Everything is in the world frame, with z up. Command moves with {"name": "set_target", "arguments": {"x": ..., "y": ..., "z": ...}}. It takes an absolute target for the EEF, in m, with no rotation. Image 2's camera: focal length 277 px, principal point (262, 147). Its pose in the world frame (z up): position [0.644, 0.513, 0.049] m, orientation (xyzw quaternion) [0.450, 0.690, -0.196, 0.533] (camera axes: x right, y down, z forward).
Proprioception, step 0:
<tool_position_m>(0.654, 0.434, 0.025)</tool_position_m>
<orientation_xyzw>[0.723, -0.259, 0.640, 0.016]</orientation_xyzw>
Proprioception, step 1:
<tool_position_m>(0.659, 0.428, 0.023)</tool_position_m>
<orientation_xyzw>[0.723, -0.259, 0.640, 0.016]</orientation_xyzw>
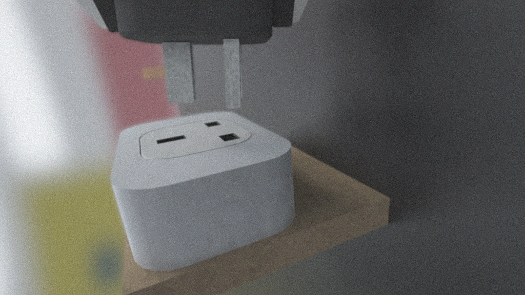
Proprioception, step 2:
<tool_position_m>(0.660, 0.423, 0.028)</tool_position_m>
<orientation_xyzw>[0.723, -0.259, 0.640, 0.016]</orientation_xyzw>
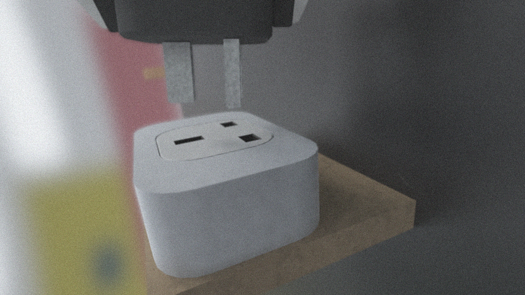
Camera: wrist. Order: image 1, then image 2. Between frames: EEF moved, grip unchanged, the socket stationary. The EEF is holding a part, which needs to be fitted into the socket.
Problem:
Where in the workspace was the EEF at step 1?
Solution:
(0.659, 0.428, 0.023)

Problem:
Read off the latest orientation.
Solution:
[0.723, -0.259, 0.640, 0.016]

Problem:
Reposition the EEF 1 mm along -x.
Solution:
{"name": "set_target", "arguments": {"x": 0.659, "y": 0.423, "z": 0.028}}
